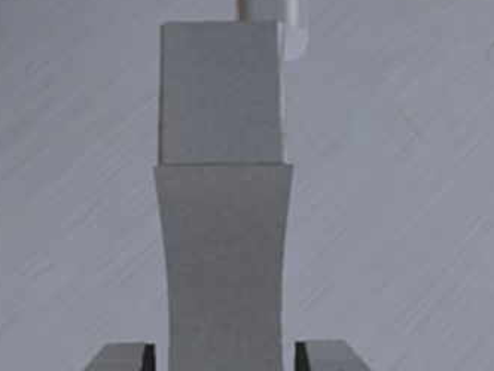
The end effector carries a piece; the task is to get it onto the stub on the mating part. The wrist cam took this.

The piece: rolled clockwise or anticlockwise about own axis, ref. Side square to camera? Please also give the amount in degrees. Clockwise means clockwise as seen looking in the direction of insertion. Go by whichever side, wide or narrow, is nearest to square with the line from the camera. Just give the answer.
0.0°
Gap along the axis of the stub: 1 mm
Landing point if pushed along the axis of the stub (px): (221, 48)
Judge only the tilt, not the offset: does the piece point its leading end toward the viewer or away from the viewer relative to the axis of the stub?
Away
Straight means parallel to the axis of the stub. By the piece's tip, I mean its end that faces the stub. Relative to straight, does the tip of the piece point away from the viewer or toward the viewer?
away
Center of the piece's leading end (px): (221, 57)
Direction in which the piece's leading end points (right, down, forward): [-0.01, -0.94, 0.34]
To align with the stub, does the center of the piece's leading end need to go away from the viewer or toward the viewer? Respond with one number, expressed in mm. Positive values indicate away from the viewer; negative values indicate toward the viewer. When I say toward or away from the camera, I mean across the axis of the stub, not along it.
0
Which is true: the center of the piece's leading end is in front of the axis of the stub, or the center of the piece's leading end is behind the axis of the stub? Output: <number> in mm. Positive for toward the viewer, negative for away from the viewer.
0
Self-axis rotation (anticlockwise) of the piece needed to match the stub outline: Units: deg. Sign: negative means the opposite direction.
1.1
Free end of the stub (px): (270, 45)
